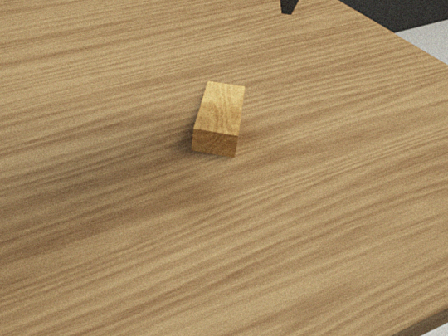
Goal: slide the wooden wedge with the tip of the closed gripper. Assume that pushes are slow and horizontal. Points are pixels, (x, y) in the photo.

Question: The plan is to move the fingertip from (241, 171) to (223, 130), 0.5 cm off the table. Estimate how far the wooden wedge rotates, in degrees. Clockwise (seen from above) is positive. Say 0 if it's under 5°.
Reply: 0

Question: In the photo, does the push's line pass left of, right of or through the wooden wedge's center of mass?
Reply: Through it

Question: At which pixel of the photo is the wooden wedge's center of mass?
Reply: (219, 119)
